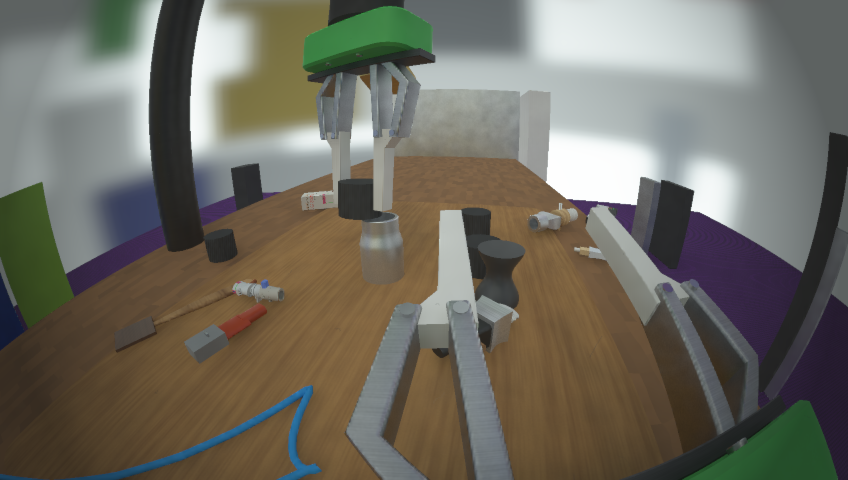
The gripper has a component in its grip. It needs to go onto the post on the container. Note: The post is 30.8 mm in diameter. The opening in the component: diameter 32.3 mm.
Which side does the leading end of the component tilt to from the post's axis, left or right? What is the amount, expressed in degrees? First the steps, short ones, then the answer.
Leading end at [360, 214]
20 mm back along its center line: [360, 190]
If it were straight, that would be at [358, 190]
The difference has a component of 1.5 px right
At about 1.22 px/mm, that's 1.5 / 1.22 = 1.2 mm
Its back end leans asin(1.2 / 20) = 3° that way, so its leading end points left
=> 3 degrees left
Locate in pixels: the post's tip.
[379, 216]
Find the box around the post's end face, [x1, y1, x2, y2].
[361, 211, 397, 222]
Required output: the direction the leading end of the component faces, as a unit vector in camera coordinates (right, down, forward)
[-0.05, 0.95, 0.31]
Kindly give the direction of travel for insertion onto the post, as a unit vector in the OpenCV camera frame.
[0.01, 0.94, 0.35]
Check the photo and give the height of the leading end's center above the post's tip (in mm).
2.0
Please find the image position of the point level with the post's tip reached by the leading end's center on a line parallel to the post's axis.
[360, 216]
